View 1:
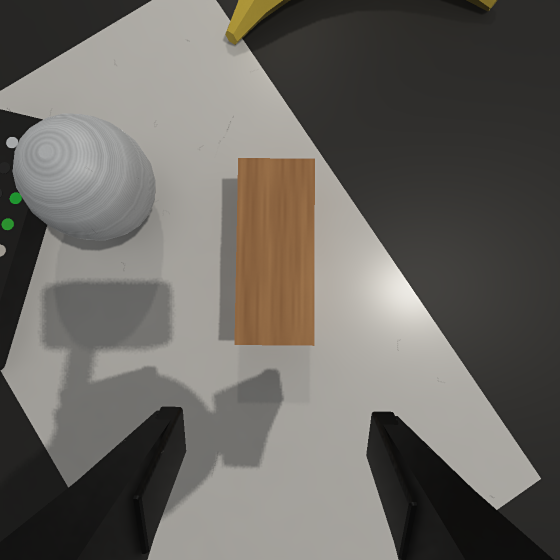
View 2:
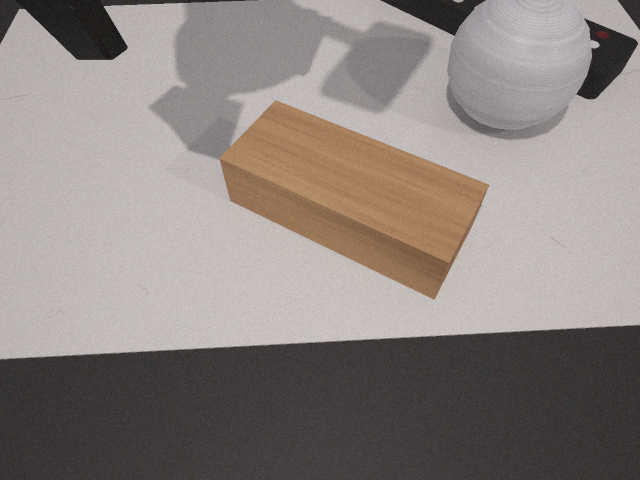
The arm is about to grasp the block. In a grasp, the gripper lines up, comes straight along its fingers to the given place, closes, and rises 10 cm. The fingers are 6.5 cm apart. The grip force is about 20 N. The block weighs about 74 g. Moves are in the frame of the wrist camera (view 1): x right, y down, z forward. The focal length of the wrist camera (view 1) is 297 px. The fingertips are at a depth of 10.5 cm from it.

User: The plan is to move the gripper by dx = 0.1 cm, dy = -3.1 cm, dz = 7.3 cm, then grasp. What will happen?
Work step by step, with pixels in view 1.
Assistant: Open fingertips: [225, 317] and [333, 319]
Their height above the table: 0.9 cm
Way in: clear.
The fingers overlap it by 2.3 cm from their tips.
Width at the pads: 4.3 cm
Once gripped, the pads press on it head-on.
Weight: about 74 g
Center of mass: [275, 253]
The pads can hold that.
Answer: It's held firmly, and lifts cleanly.
